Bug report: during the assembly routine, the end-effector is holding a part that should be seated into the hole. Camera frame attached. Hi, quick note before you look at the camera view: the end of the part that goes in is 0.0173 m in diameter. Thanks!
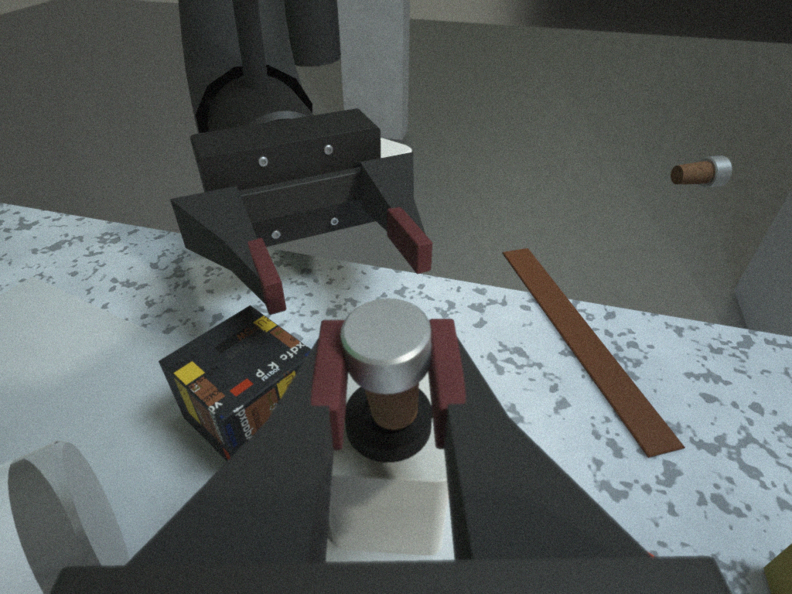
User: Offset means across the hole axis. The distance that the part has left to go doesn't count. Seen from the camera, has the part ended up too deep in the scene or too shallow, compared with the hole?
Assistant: Too shallow

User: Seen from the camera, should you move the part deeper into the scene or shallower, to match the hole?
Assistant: Deeper

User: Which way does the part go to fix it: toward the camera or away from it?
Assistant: Away from the camera, 5.1 mm.

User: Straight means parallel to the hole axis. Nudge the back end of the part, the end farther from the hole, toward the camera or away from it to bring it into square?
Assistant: Away from it

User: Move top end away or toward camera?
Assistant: away

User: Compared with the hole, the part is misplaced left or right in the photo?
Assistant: Right

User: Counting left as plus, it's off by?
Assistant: -2.0 mm

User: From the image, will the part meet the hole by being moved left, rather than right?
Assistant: Yes

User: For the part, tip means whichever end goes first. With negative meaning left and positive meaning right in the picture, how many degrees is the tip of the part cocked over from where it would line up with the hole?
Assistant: 3.7°

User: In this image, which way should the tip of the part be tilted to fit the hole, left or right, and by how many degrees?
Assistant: Left, 3.7 degrees

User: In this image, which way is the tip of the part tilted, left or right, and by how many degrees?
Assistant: Right, 3.7 degrees
